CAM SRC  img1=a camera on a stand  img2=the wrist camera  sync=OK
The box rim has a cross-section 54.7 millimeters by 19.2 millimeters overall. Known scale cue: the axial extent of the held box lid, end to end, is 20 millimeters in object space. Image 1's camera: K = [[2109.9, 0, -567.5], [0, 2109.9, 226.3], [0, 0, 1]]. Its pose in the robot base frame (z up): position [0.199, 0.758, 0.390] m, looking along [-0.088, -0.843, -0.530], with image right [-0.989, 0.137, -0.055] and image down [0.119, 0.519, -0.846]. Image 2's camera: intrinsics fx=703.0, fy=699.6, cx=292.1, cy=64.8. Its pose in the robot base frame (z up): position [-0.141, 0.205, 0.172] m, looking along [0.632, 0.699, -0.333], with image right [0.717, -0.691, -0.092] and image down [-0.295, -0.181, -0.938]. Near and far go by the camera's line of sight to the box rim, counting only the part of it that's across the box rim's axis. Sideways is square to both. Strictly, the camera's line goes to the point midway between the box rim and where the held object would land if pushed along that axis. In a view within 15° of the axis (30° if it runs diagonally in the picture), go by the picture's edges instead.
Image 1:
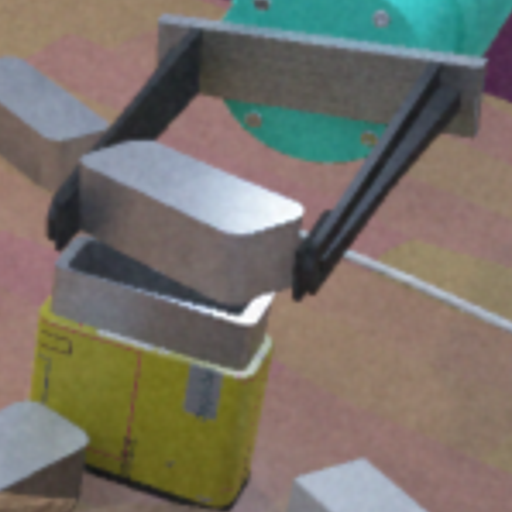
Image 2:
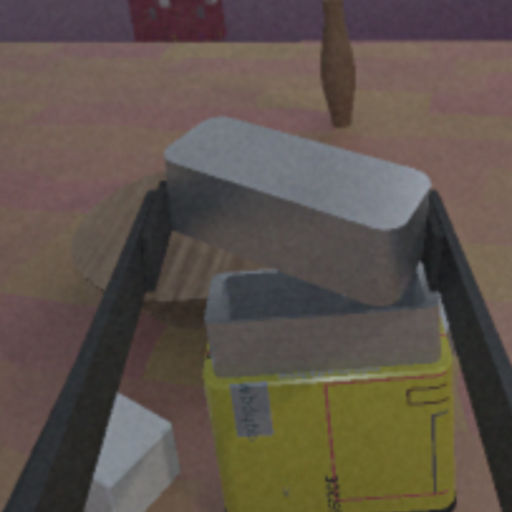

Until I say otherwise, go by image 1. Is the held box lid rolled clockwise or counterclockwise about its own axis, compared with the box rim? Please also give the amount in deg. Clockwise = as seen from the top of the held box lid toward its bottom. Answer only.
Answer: Clockwise, 29°
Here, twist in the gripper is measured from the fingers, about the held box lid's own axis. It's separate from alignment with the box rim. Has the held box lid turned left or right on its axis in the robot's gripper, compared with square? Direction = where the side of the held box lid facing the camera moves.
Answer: Left
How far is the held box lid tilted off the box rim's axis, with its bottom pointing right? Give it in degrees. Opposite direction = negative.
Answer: 5
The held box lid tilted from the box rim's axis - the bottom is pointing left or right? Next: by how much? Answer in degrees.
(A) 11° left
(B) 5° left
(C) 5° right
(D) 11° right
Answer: C
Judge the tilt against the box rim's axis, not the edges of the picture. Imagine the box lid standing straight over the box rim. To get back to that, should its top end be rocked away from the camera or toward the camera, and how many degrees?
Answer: Toward the camera, 6 degrees.
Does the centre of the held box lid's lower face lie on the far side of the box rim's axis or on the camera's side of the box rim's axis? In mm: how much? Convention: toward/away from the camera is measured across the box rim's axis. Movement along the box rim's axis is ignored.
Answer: Camera's side, 6.0 mm
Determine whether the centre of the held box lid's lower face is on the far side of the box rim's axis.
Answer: No
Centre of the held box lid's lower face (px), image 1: (183, 253)
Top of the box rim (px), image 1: (162, 277)
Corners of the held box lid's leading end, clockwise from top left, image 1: (69, 226), (141, 203), (306, 283), (230, 309)
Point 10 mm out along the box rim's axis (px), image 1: (167, 246)
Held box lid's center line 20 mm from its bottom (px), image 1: (187, 185)
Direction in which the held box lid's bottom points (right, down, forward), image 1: [0.09, 0.90, 0.42]
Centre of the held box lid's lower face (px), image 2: (292, 237)
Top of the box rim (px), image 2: (320, 289)
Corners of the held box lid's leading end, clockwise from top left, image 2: (159, 227), (216, 178), (429, 247), (390, 314)
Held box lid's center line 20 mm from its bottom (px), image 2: (293, 166)
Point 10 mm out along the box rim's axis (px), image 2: (317, 254)
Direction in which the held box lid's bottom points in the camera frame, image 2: [-0.01, 0.91, 0.41]
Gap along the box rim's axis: 12.3 mm
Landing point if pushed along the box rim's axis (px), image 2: (296, 279)
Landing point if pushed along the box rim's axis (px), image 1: (177, 292)
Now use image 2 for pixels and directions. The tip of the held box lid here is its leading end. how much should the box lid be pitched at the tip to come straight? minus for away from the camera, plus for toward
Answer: +5°
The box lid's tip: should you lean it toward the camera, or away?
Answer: toward
